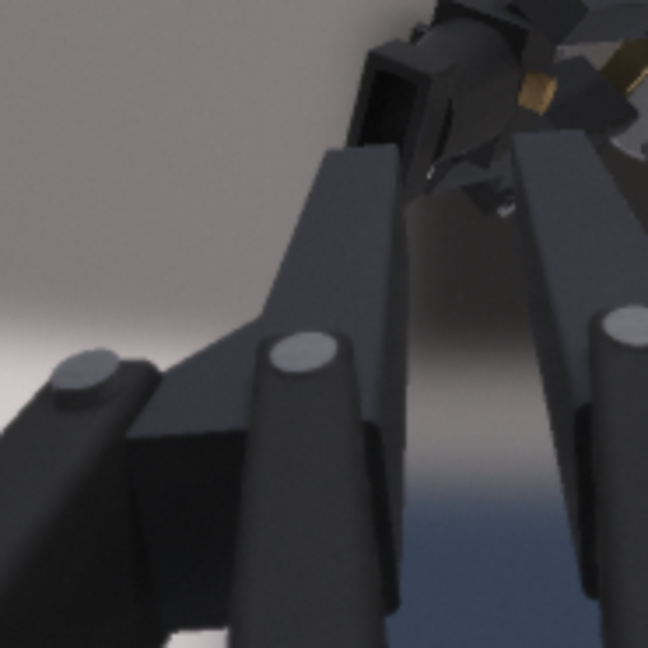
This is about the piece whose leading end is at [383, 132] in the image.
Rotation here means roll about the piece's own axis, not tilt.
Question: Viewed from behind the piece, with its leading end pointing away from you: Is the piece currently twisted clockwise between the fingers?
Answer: yes
